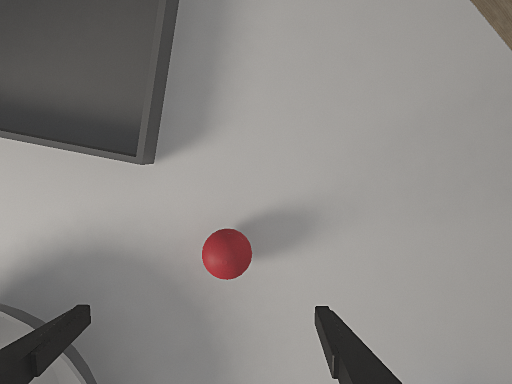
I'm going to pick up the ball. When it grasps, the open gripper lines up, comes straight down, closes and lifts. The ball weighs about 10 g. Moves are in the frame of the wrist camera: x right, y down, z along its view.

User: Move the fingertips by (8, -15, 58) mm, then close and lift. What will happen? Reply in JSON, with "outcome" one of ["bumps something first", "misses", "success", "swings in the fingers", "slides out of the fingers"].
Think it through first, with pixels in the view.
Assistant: Open fingertips: (151, 255) and (310, 256)
Their height above the table: 17 mm
Way in: clear.
The fingers overlap it by 16 mm from their tips.
Width at the pads: 31 mm
Once gripped, the pads press on it about 10° from head-on.
Weight: about 10 g
Center of mass: (227, 253), 1 mm horizontally from the middle of where it's gripped
The pads can hold that.
Answer: {"outcome": "success"}

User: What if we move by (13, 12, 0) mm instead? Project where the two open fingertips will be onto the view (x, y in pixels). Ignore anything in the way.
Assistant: (118, 340) and (342, 342)

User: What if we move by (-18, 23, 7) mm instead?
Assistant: (61, 356) and (274, 357)

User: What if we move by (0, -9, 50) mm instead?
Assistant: (133, 269) and (299, 269)

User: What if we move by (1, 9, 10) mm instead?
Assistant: (104, 324) and (313, 325)
